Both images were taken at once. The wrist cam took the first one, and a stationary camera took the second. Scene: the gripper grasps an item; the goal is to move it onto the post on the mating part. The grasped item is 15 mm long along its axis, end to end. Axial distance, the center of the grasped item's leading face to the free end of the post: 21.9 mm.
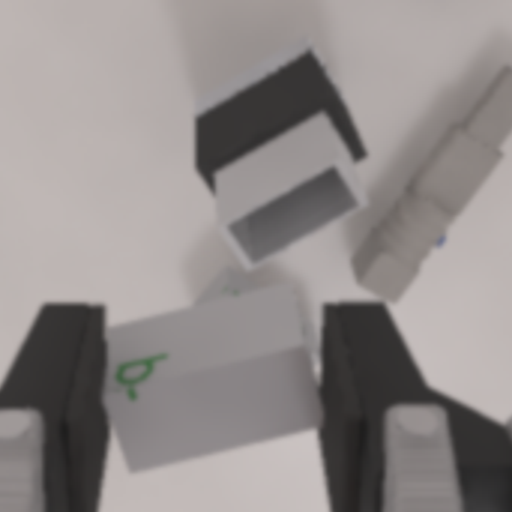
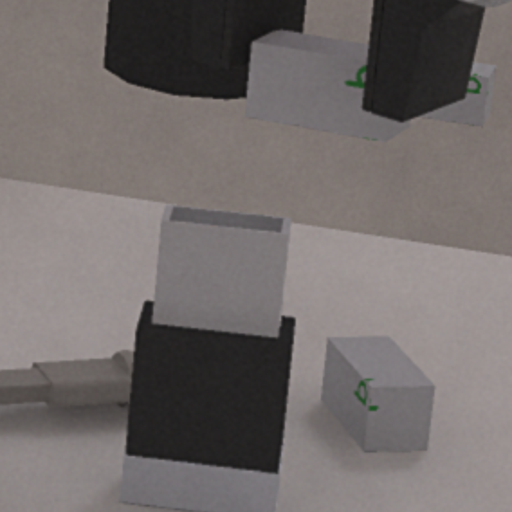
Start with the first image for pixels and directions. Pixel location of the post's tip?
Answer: (293, 215)
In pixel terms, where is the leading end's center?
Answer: (211, 340)
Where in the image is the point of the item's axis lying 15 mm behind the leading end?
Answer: (215, 409)
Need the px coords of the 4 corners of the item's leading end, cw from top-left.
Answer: (108, 325), (291, 280), (311, 355), (134, 399)
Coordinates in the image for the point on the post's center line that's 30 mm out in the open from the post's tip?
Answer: (313, 314)
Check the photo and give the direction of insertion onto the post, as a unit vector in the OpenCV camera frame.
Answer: [-0.03, -0.28, 0.96]
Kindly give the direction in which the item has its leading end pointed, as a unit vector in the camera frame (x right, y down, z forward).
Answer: [-0.05, -0.32, 0.95]
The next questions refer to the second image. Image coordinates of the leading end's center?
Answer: (327, 122)
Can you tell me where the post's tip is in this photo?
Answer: (226, 219)
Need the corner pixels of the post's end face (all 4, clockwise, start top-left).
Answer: (166, 204), (291, 217), (288, 234), (161, 220)
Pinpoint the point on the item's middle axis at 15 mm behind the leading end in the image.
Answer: (335, 48)
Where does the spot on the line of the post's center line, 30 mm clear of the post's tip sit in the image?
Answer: (240, 75)
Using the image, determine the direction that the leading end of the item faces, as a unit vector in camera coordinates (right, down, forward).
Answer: [-0.07, 0.96, 0.28]
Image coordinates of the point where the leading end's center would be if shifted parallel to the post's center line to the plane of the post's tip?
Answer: (316, 228)
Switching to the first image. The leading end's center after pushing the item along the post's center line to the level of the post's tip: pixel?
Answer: (209, 266)
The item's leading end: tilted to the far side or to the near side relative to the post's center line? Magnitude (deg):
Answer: near side, 2°
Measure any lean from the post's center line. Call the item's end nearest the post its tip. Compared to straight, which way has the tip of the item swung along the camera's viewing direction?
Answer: Toward the camera
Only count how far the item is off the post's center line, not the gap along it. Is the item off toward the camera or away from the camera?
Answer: away from the camera
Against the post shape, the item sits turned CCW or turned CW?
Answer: CW
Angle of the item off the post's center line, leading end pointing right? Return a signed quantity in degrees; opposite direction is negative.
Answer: -1
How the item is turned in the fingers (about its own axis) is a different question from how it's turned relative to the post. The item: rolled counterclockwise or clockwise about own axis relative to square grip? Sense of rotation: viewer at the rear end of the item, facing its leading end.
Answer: counterclockwise
